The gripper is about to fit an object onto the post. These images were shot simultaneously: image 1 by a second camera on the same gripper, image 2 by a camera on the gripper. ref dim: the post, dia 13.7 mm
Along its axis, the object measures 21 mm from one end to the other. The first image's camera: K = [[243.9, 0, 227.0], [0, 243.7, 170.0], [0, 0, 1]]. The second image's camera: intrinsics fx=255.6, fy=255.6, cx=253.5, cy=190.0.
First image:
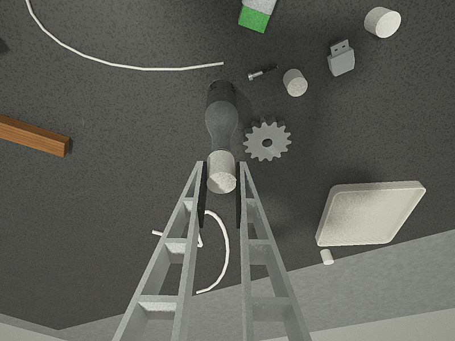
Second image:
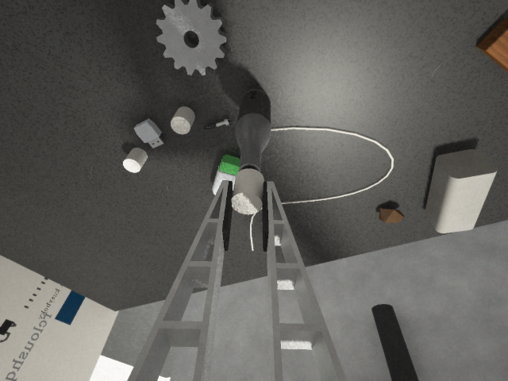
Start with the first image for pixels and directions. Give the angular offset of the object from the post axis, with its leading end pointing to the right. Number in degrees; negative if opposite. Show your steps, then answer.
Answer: Leading end at x=220, y=160
20 mm back along its center line: x=221, y=182
If it were straight, that would be at x=220, y=182
The difference has a component of 1.2 px to the right
At about 1.73 px/mm, that's 1.2 / 1.73 = 0.7 mm
Its back end leans asin(0.7 / 20) = 2° that way, so its leading end points to the left
=> -2
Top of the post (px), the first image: x=221, y=156
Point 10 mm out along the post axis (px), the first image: x=221, y=166
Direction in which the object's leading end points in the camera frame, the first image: [-0.05, -0.66, 0.75]
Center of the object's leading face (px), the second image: x=249, y=179
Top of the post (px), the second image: x=249, y=172
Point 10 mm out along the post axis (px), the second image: x=248, y=183
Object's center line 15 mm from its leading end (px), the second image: x=247, y=196
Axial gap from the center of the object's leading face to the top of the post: 5.1 mm
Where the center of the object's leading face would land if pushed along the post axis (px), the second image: x=250, y=174
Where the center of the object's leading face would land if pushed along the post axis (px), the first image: x=220, y=155
